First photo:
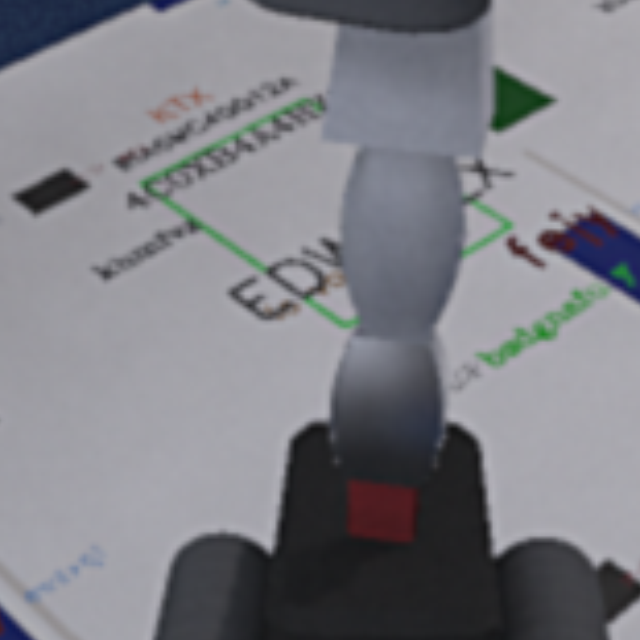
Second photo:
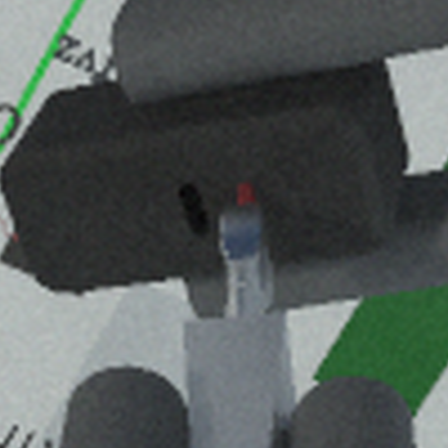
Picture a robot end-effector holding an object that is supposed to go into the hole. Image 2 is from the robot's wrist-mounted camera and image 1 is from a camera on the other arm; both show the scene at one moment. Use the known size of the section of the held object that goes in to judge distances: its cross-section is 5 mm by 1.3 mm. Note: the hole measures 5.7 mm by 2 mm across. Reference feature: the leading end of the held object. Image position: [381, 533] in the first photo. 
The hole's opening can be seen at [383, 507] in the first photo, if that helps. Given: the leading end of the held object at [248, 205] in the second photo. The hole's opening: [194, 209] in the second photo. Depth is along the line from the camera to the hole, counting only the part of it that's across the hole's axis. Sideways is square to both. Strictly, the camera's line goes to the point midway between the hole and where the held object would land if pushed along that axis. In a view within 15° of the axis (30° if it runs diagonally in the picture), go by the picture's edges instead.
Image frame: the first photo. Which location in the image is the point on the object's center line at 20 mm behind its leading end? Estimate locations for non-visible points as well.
[397, 292]

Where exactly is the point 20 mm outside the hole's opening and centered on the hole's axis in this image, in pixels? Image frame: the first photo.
[387, 252]

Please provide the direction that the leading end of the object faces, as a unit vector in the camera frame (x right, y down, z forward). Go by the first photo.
[-0.06, 0.84, 0.53]

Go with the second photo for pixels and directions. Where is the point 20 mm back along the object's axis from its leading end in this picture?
[244, 301]

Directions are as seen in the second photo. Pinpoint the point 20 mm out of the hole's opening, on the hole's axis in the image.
[142, 321]

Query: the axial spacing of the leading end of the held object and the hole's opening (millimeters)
0

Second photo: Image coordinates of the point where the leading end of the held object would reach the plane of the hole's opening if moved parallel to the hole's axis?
[249, 203]

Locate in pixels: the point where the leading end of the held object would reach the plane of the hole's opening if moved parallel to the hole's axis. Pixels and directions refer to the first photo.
[381, 538]

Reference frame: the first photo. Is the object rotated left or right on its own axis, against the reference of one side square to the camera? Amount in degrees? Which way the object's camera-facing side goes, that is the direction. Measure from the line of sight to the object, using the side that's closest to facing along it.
Unclear from this view: probably between 15 degrees left and 13 degrees right. A closer look or another angle would help.

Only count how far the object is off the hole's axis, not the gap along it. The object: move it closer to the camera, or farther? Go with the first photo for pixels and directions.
Farther

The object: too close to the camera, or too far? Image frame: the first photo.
Too close

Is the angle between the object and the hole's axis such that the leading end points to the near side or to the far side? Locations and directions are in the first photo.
far side

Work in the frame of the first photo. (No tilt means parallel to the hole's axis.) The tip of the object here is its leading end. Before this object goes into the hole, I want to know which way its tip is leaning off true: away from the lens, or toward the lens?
Away from the lens

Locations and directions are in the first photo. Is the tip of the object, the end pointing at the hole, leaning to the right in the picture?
No

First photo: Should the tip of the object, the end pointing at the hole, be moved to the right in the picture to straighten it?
Yes

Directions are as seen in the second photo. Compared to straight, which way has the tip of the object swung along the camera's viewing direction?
Away from the camera

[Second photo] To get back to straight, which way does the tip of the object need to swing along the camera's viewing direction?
Toward the camera
